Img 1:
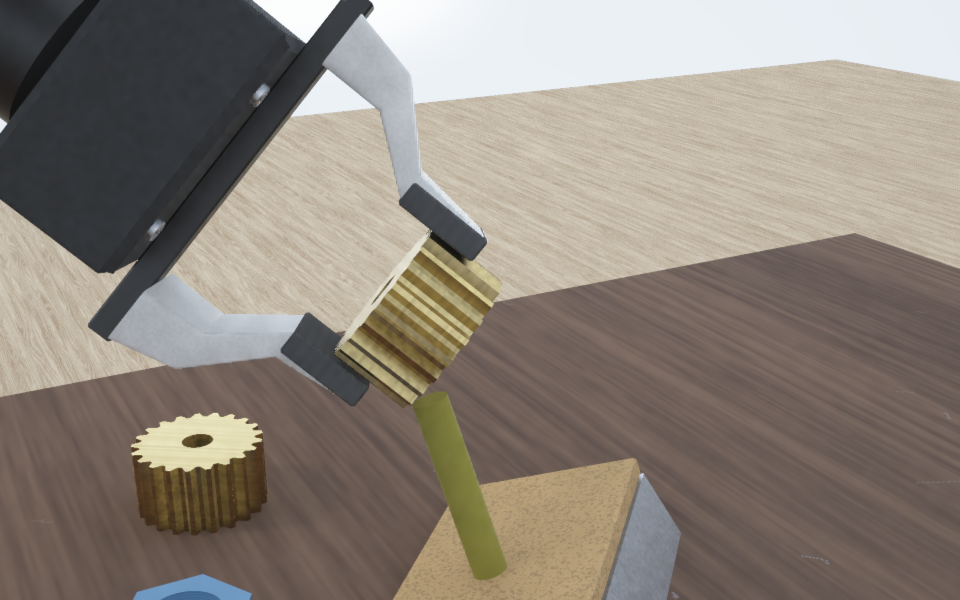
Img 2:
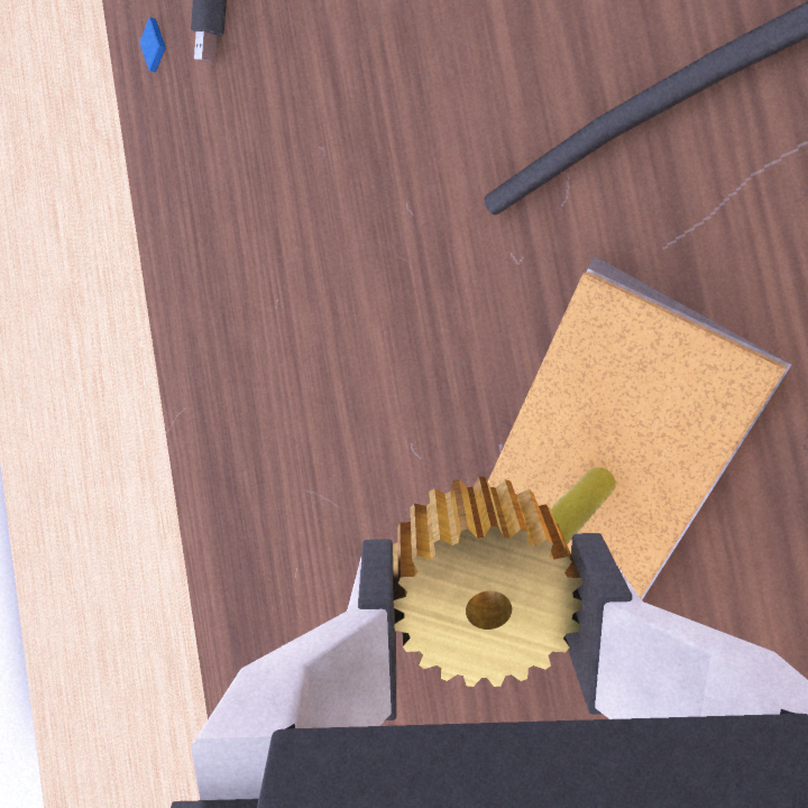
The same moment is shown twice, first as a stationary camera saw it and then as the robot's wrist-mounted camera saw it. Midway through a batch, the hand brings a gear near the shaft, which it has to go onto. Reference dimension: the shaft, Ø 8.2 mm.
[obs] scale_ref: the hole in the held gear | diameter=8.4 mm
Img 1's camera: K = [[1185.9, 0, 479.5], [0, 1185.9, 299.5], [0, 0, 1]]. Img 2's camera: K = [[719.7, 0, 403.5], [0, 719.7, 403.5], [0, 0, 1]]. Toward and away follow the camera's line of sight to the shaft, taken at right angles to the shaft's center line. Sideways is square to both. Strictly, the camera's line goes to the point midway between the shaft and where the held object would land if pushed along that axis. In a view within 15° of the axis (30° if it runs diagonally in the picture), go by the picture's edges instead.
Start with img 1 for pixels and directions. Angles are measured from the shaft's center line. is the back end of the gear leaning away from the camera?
yes

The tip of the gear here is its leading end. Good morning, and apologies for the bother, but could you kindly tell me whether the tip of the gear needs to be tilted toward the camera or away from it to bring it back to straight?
Away

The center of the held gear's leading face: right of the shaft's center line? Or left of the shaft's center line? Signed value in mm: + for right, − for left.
8.5

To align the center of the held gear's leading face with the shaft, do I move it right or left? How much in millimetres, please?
8.5 mm left

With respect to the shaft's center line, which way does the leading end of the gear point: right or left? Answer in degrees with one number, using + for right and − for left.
32.2

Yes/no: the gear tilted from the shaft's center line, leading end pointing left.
no

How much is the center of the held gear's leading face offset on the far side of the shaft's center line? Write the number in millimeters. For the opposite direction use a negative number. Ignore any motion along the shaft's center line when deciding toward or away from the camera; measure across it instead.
-1.8

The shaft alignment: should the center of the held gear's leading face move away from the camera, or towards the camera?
away
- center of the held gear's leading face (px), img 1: (451, 343)
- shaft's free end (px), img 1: (429, 399)
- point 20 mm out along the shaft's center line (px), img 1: (400, 316)
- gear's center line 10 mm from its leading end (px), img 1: (415, 315)
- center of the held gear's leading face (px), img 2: (477, 552)
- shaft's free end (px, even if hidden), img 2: (536, 548)
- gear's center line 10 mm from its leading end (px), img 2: (483, 581)
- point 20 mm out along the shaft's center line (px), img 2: (496, 591)
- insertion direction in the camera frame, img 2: [0.53, -0.23, 0.82]
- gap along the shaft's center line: 10.9 mm
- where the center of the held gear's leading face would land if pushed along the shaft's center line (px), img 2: (499, 532)
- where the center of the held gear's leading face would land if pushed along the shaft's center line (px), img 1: (467, 389)

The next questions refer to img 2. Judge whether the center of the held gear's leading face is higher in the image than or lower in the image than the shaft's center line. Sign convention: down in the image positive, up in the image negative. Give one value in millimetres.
-7.8

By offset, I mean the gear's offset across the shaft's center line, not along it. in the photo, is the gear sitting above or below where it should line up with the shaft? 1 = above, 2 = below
1

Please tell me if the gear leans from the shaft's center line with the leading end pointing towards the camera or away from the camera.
away

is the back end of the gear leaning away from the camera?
no
